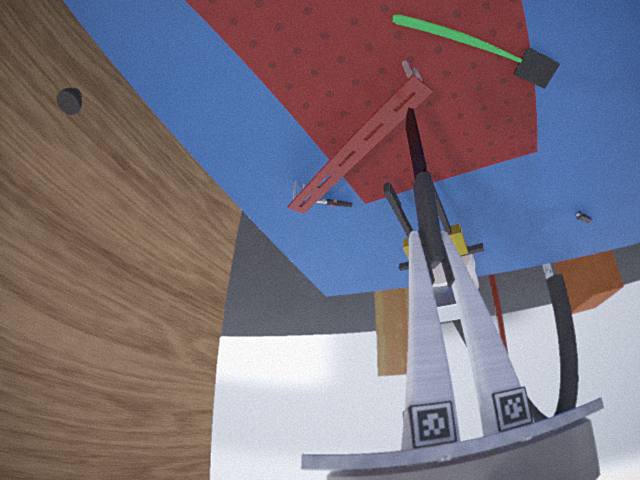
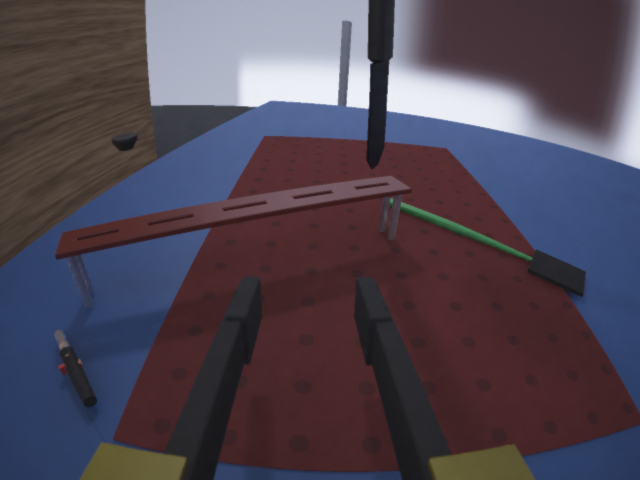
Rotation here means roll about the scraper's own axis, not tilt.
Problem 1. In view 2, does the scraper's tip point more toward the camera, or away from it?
Away
